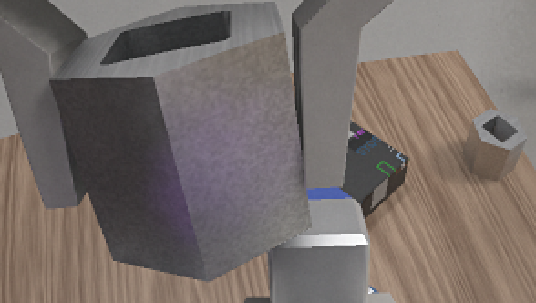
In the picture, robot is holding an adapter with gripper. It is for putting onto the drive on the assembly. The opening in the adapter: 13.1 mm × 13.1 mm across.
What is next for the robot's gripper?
Tilt the adapter's back end 5.8° right and 8.5° away from the camera, pivoting on its leading end. Roll it 4.3° clockwise, as seen from its back end. Move the adapter 13 mm right and 2 mm away from the camera. Then slide it straight on.

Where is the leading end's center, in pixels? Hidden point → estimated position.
(211, 213)

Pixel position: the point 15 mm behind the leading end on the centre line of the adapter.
(184, 102)

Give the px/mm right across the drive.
7.7

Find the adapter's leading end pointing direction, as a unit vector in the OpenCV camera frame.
[0.11, 0.78, 0.61]

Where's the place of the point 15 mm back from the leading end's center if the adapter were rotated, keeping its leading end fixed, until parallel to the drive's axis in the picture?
(199, 95)

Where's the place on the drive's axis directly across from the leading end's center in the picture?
(315, 200)

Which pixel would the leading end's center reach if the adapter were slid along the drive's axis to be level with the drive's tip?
(213, 230)
